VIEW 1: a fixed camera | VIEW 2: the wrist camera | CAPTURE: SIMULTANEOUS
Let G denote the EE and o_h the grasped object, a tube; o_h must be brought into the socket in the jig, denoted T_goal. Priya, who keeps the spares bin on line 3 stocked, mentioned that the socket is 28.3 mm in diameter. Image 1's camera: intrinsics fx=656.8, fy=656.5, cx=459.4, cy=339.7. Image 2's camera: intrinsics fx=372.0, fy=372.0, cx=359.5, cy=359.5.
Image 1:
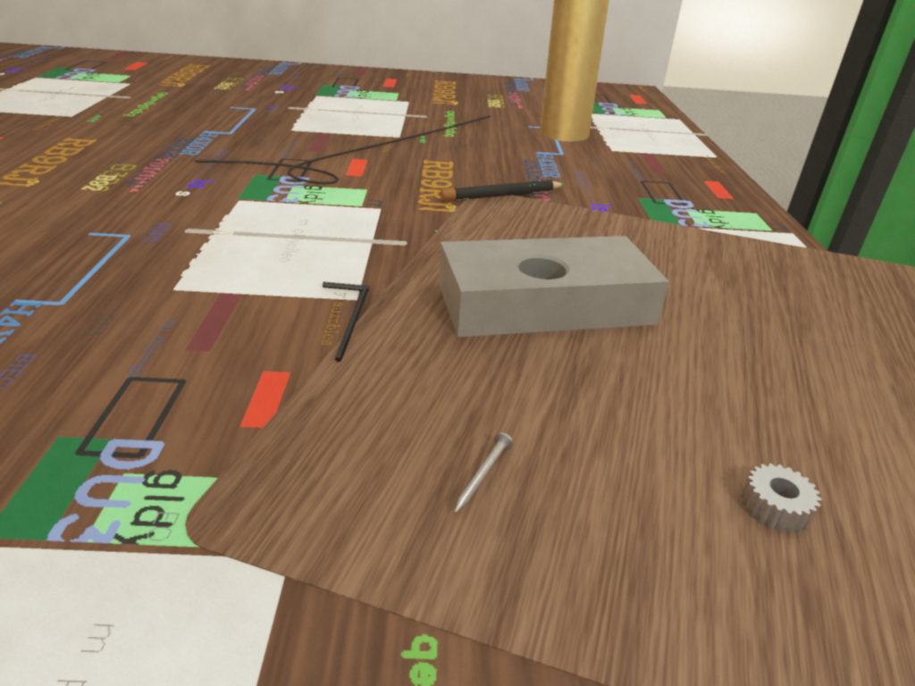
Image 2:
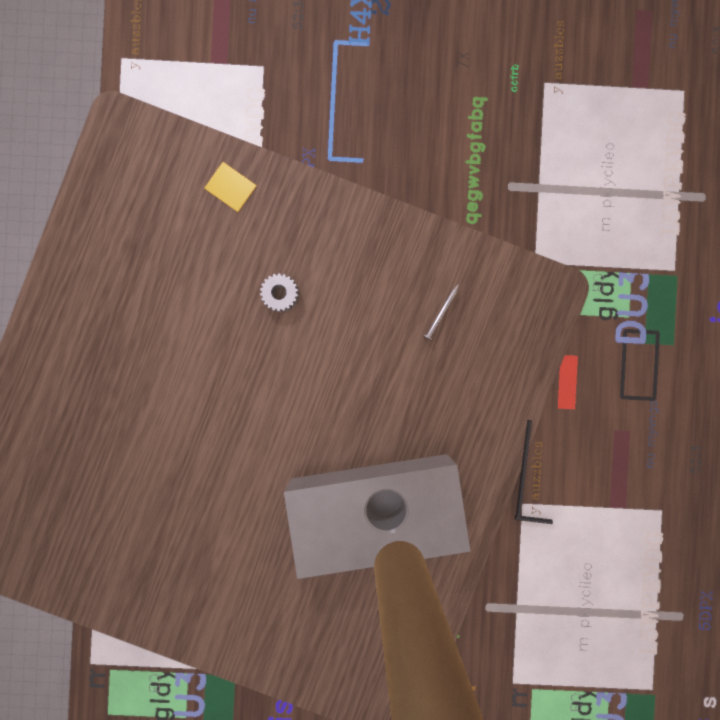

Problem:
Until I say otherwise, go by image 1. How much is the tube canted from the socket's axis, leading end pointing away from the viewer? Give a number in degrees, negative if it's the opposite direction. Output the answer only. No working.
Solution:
0
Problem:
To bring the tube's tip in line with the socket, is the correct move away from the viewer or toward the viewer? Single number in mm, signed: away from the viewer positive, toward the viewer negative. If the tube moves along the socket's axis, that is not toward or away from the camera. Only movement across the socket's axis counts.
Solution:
+5
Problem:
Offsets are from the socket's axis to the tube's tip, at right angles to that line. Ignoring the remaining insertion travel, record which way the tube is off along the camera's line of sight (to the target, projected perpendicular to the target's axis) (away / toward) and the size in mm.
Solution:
Toward, 5 mm
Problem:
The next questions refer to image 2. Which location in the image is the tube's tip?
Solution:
(399, 566)
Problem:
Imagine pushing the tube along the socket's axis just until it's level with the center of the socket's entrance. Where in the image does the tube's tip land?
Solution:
(386, 503)
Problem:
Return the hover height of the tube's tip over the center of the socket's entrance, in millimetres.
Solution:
79 mm
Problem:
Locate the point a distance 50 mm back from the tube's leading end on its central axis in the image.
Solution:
(418, 645)
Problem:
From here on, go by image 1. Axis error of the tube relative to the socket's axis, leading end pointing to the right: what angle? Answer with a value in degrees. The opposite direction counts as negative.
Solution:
+1
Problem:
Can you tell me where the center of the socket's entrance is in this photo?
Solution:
(542, 266)
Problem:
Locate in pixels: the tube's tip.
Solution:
(564, 133)
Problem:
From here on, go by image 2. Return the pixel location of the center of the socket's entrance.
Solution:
(386, 511)
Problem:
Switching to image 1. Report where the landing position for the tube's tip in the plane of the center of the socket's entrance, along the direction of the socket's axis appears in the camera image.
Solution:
(543, 270)
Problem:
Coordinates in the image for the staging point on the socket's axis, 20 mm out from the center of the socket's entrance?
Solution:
(547, 235)
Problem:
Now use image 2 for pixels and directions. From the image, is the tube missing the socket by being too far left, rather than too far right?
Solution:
No
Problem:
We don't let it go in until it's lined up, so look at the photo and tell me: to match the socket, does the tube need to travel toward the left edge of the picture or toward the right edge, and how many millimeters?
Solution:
Toward the left edge, 1 mm
